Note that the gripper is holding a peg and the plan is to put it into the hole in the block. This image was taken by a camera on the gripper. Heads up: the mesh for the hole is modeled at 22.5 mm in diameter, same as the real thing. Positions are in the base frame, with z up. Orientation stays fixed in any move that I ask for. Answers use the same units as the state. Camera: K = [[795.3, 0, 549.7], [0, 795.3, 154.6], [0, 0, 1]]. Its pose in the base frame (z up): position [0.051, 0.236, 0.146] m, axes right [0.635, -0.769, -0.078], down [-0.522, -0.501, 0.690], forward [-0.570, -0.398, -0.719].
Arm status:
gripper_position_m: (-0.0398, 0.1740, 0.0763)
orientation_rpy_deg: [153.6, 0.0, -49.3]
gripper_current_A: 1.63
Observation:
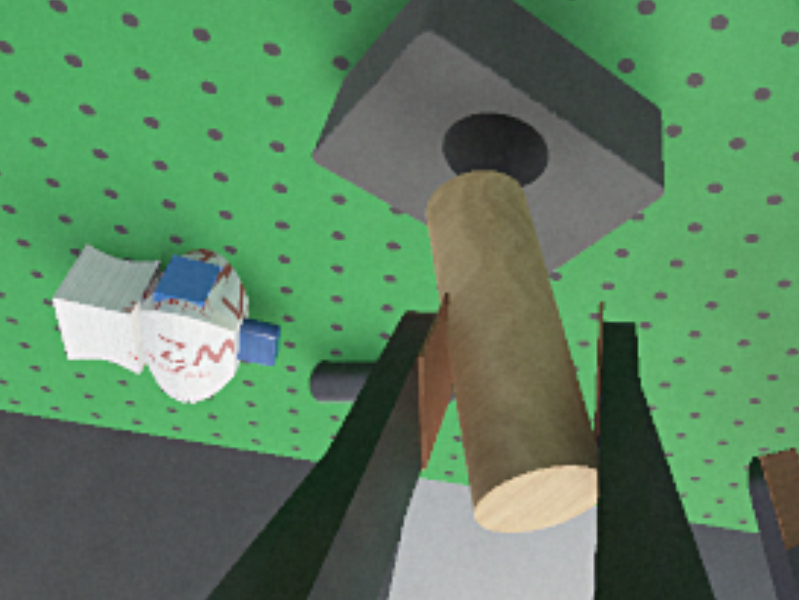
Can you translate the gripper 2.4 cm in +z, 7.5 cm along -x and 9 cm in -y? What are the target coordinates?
(-0.1148, 0.0840, 0.1003)
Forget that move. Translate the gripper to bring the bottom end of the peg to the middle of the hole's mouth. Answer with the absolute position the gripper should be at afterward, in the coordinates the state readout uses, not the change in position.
(-0.0458, 0.1688, 0.0535)
